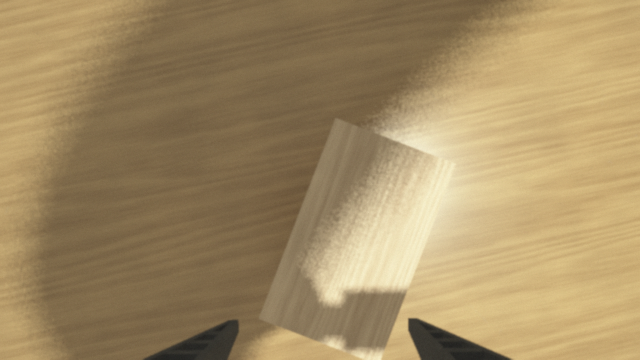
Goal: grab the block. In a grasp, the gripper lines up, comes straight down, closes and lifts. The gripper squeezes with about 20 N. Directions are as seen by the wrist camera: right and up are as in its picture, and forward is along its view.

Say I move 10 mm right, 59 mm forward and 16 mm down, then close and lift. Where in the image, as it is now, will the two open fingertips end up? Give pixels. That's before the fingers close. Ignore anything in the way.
[278, 314] and [401, 313]

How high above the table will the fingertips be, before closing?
49 mm

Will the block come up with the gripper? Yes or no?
No

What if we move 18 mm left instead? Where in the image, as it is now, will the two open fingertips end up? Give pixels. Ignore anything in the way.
[195, 325] and [364, 324]

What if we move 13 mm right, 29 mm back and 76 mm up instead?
[258, 127] and [465, 124]

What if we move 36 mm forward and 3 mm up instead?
[253, 291] and [391, 290]
